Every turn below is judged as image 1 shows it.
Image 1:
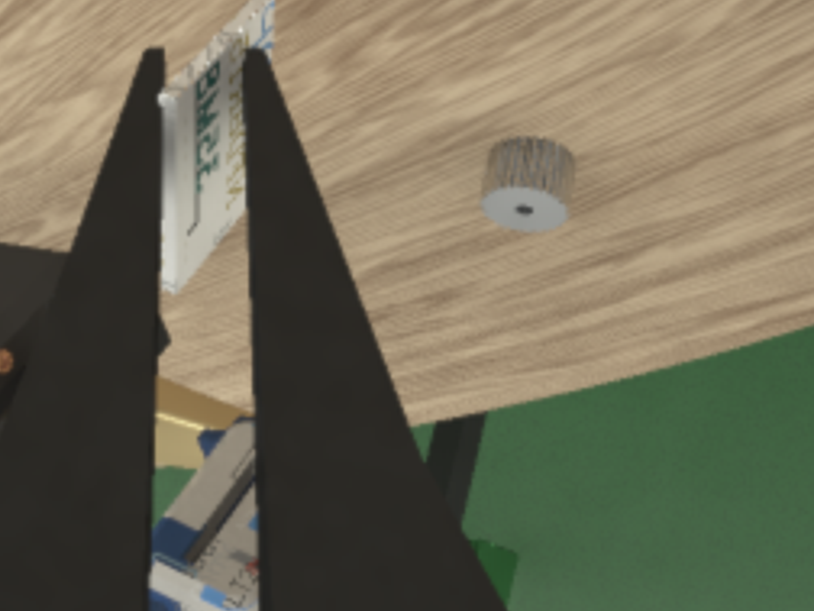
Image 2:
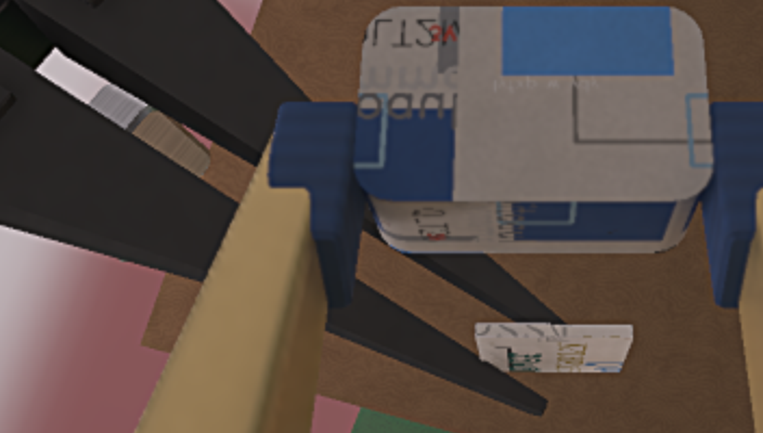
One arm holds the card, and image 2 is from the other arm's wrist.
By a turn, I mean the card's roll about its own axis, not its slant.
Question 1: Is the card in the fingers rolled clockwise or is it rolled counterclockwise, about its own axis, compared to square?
clockwise
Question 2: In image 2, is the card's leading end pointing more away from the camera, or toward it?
toward
